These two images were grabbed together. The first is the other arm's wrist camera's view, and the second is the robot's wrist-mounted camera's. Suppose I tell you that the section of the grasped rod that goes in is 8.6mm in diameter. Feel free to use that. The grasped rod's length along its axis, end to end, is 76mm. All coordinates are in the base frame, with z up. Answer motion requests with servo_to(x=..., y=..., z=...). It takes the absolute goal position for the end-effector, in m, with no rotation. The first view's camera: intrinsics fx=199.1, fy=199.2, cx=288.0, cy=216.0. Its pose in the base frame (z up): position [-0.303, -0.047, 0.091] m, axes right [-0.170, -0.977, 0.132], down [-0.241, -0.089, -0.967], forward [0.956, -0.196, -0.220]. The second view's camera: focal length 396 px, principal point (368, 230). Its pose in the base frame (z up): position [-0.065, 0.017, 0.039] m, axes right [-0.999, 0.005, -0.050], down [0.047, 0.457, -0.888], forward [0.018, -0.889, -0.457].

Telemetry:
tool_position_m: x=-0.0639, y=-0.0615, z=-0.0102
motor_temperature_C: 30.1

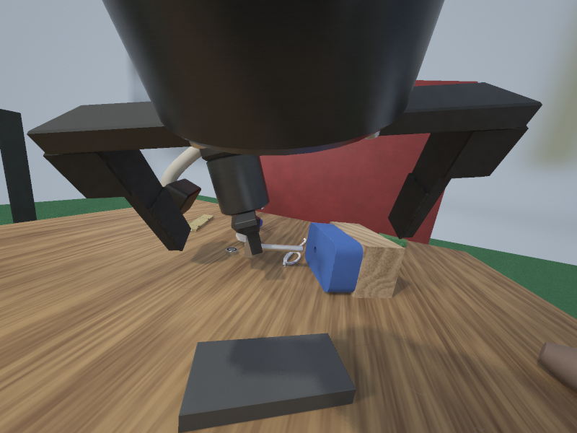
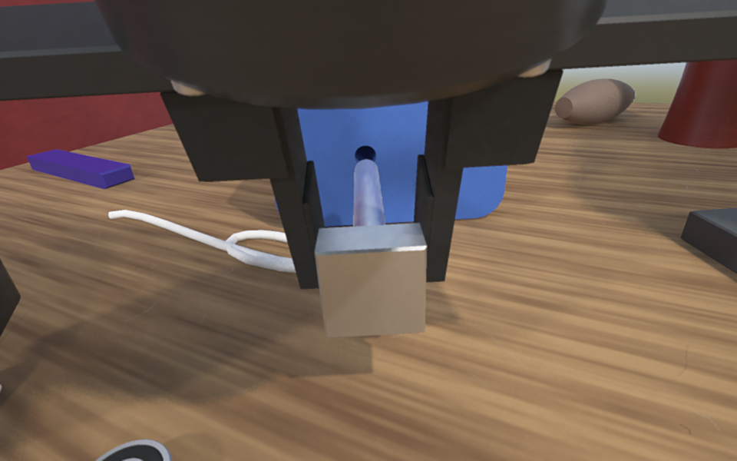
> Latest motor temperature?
30.1 C
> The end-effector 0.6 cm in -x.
servo_to(x=-0.0699, y=-0.0615, z=-0.0102)
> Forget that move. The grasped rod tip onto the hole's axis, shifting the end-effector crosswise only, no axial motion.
servo_to(x=-0.0639, y=-0.0615, z=-0.0102)
